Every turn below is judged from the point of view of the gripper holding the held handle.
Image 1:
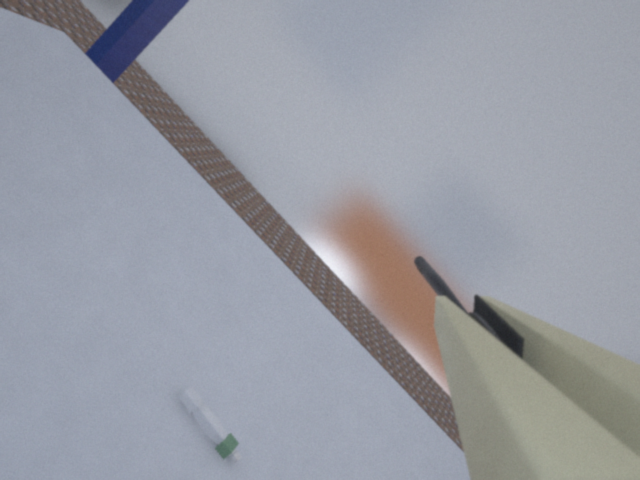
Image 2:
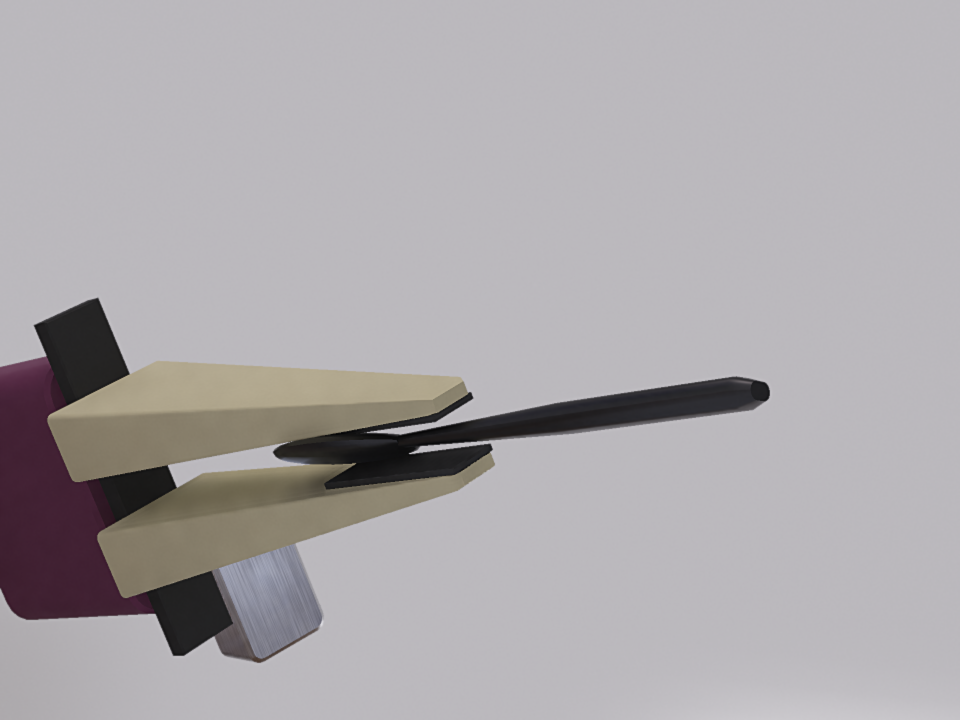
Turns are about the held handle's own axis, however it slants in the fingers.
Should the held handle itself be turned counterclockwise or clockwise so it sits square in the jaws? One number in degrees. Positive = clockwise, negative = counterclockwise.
28

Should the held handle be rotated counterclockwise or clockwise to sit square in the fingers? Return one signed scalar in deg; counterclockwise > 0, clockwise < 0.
-28

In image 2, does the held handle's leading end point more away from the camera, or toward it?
toward
